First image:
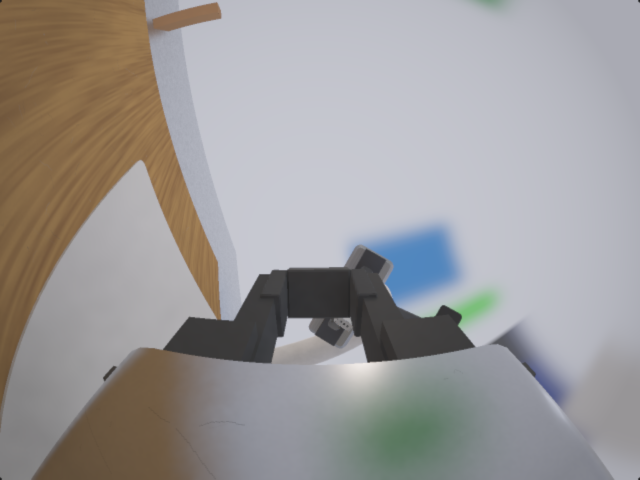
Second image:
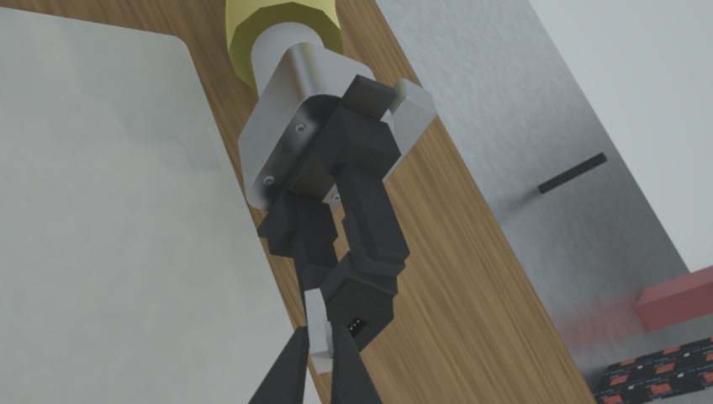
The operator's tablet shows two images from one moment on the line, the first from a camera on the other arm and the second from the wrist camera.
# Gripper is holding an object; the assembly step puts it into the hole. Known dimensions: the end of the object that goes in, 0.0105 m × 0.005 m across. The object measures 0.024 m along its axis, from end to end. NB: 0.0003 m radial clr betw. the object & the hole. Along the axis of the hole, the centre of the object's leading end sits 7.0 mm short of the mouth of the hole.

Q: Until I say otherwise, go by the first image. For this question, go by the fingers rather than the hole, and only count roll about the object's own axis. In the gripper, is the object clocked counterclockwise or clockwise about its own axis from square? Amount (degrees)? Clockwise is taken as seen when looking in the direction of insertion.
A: 8 deg counterclockwise
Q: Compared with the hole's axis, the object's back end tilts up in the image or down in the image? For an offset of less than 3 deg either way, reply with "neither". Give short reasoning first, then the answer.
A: Tip at x=344, y=324
10 mm back along its center line: x=342, y=316
If it were straight, that would be at x=342, y=319
The difference has a component of 2.6 px up in the image
At about 1.55 px/mm, that's 2.6 / 1.55 = 1.7 mm
Its back end leans asin(1.7 / 10) = 10° that way, so its tip points down in the image
=> Up
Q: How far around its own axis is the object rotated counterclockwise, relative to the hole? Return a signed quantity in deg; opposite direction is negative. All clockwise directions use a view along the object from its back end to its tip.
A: 39
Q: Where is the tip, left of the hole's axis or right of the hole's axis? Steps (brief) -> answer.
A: Tip at x=344, y=324, hole at x=318, y=286
Gap along the axis ≈ 7.0 mm
Pushed straight in, it lands at x=345, y=328
Its miss has a component of 27.3 px right
Scale that way ≈ 1.87 px/mm
Offset = 27.3 / 1.87 = 14.6 mm
=> Right
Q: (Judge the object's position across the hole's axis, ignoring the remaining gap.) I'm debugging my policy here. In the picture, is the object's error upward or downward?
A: Downward
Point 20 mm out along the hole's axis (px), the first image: x=318, y=280
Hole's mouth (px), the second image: x=354, y=328
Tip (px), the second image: x=315, y=298
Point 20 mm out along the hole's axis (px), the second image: x=354, y=375
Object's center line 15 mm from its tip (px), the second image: x=319, y=337
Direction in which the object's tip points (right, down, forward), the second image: [-0.15, -0.68, 0.72]
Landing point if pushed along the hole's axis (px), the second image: x=316, y=282
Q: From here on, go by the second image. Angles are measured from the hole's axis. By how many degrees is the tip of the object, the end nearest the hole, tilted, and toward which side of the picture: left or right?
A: 9° to the left
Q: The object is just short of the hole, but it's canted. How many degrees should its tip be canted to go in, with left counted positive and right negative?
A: -9°
